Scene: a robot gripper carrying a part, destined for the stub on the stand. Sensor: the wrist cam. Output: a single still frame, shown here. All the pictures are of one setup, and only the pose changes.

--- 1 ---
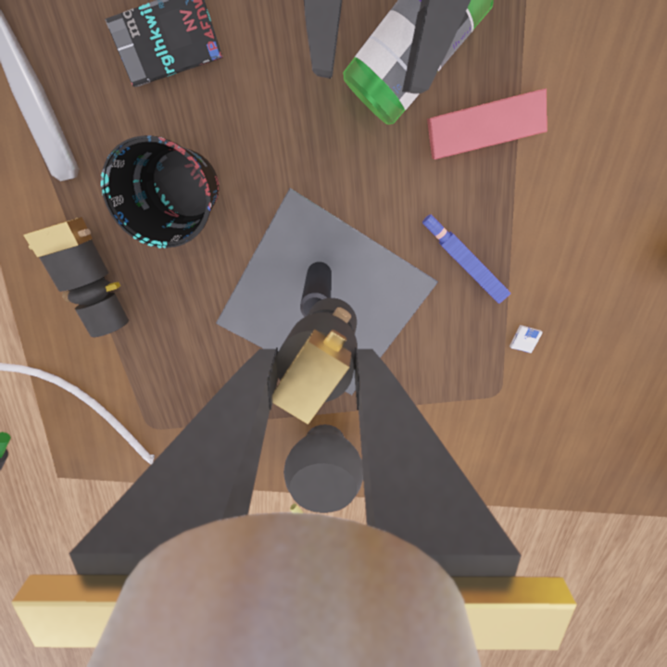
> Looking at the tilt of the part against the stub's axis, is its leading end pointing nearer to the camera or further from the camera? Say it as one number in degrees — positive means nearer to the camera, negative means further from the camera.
-5.0

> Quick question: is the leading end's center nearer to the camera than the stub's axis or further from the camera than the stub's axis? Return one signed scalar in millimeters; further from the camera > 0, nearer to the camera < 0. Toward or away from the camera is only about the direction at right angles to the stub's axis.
2

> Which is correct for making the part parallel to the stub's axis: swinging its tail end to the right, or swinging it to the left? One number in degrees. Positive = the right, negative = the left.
7.0
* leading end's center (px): (332, 321)

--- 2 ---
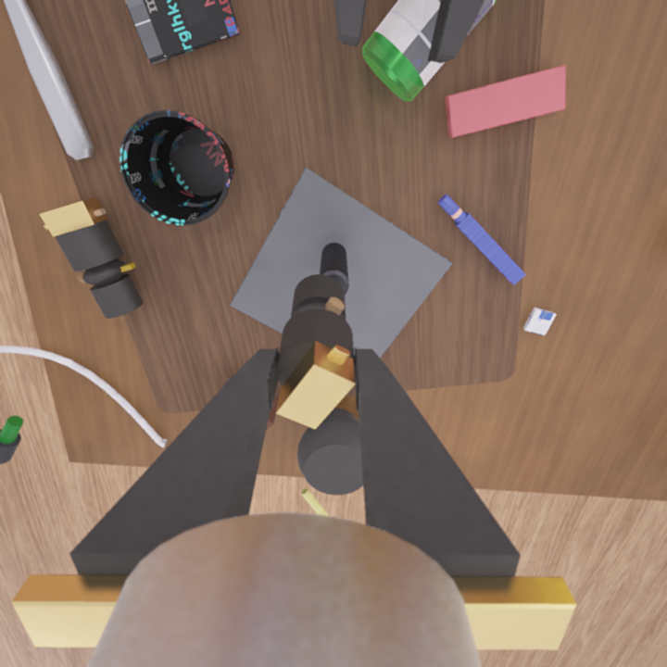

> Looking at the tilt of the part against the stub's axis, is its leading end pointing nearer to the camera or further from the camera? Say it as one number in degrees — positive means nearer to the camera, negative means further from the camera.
10.4

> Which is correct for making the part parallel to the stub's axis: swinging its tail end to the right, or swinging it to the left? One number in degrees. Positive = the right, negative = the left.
-1.1
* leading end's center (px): (319, 296)

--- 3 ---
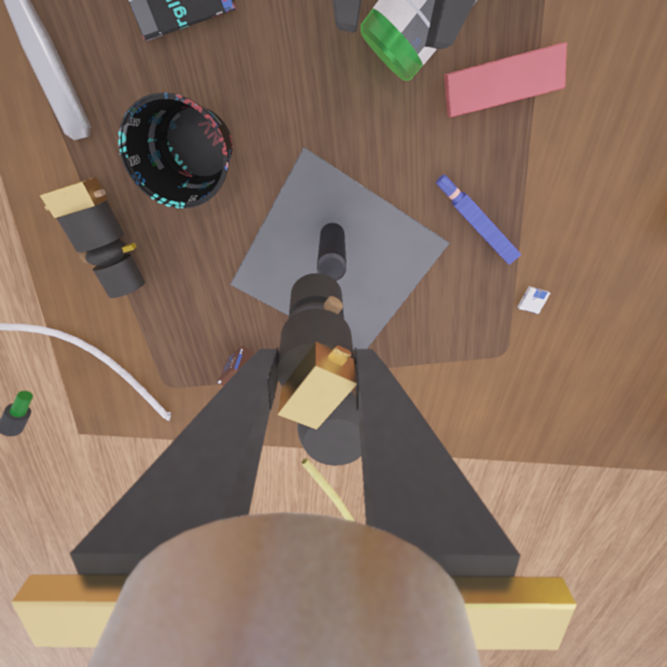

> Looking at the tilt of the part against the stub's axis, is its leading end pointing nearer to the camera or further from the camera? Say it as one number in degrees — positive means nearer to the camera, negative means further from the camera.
7.1

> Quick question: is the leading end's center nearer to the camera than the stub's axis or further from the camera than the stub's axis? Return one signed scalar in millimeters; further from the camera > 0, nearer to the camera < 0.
4

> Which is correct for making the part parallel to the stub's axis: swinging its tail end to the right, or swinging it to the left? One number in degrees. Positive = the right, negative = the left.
-2.5
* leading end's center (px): (316, 295)

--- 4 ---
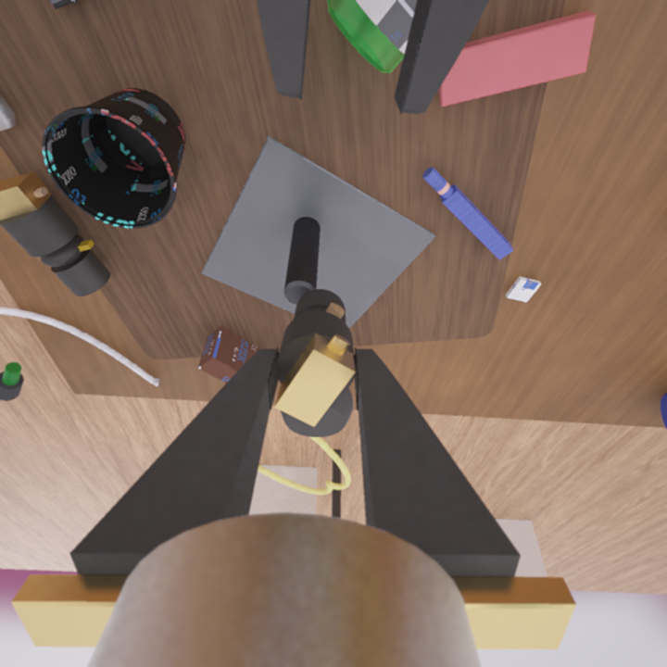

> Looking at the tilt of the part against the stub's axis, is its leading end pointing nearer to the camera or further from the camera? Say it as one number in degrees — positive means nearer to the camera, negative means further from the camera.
-20.9

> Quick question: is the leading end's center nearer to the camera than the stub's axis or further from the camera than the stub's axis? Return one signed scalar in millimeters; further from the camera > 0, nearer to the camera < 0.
5

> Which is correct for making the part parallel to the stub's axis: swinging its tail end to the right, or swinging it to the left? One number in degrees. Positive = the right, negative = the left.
1.4
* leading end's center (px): (320, 312)

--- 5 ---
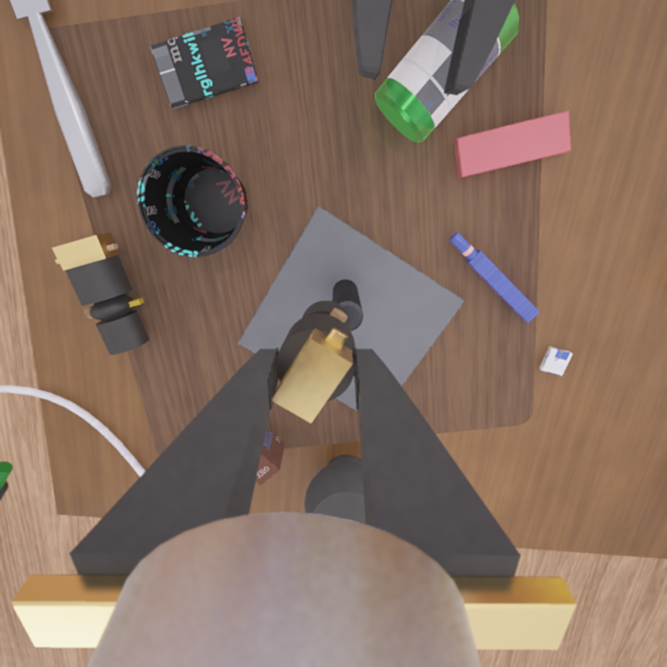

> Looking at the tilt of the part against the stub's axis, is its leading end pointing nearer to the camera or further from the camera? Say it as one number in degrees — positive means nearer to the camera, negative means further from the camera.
0.0

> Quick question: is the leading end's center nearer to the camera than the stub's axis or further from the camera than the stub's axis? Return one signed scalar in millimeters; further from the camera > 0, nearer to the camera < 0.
3

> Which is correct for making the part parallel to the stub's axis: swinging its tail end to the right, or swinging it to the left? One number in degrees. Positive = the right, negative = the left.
3.1
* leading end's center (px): (326, 324)

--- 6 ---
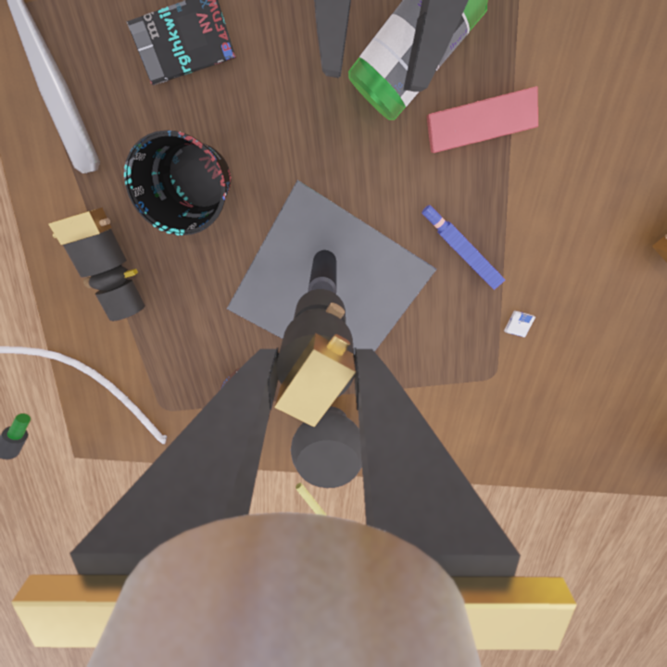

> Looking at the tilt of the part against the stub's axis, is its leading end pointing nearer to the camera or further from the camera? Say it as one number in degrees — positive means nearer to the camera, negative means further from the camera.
0.0

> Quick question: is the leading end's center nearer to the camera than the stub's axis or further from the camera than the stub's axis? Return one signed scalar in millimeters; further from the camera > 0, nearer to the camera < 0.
0

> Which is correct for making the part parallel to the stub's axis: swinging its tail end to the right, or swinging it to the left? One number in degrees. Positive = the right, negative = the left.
0.0
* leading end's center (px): (320, 312)

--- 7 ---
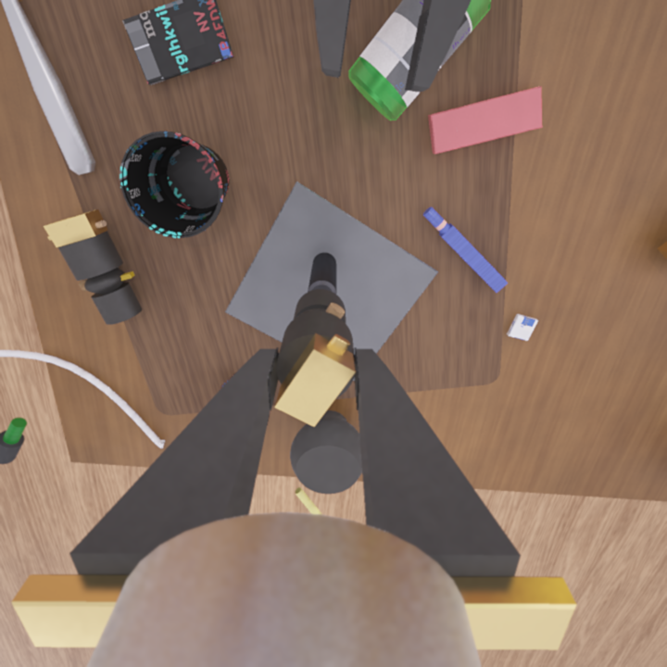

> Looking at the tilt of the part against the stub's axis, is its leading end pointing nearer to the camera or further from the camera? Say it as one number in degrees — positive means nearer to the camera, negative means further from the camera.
0.0

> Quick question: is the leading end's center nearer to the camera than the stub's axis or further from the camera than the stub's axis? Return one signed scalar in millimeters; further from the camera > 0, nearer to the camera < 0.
0

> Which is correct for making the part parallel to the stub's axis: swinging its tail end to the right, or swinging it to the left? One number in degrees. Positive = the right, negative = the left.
0.0
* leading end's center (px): (320, 312)
